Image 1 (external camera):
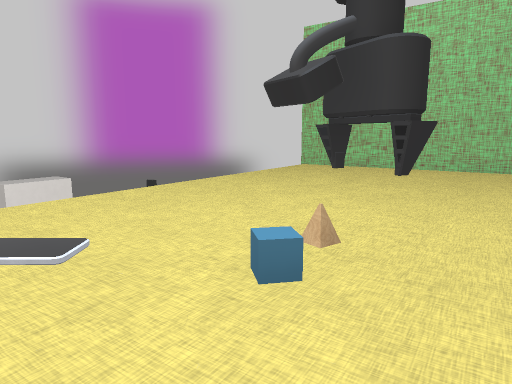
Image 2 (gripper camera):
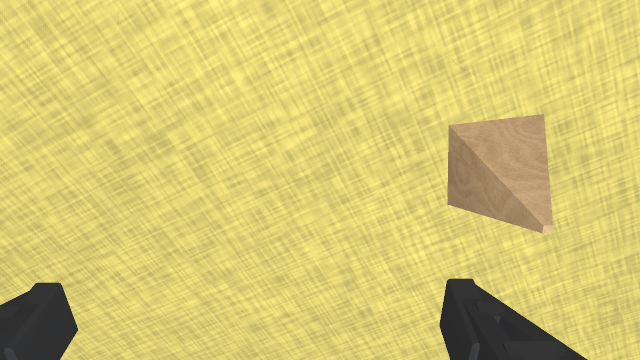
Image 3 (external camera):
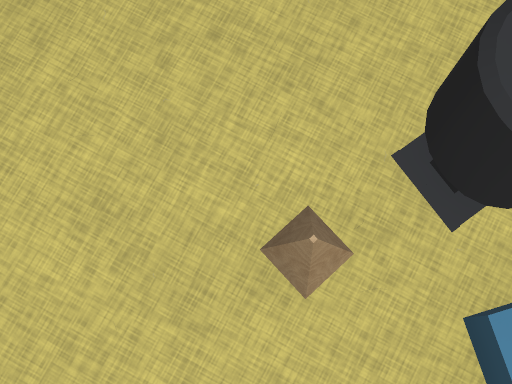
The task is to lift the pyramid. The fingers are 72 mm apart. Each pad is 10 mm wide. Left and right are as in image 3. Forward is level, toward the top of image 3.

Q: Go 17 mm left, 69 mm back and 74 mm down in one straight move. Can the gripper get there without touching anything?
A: Yes.
